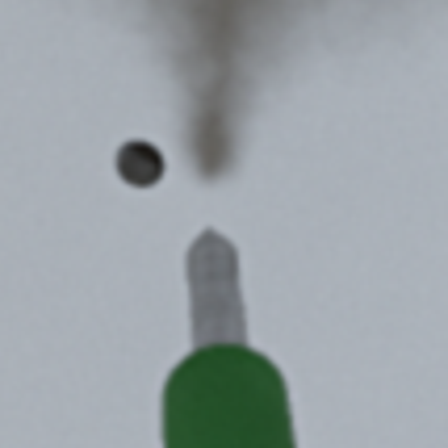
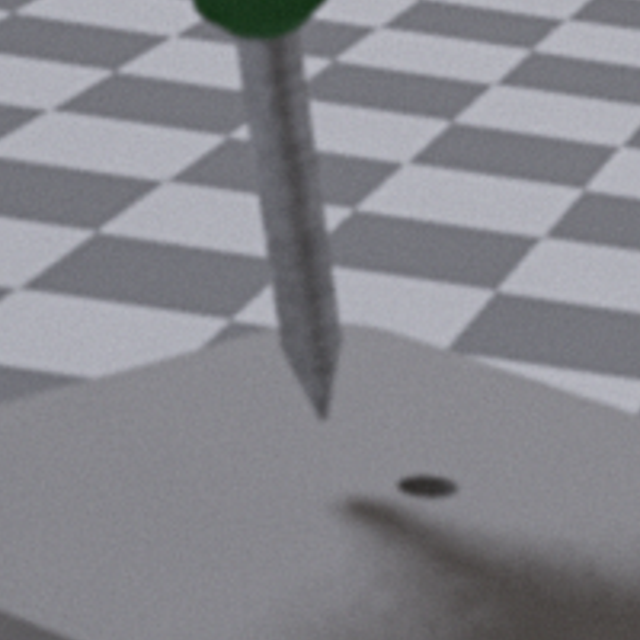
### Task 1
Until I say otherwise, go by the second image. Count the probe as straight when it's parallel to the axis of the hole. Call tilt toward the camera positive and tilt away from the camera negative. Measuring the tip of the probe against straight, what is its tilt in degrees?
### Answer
-11.7°

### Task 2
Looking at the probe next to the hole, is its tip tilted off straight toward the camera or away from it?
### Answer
Its tip is tilted off away from the camera.

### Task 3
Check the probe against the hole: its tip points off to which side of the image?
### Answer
Right

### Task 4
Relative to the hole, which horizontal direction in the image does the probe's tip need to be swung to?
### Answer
Left

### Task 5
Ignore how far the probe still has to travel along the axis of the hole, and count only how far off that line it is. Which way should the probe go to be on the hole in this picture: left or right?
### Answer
right

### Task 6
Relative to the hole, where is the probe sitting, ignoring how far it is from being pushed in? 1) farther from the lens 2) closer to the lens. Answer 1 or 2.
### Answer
2
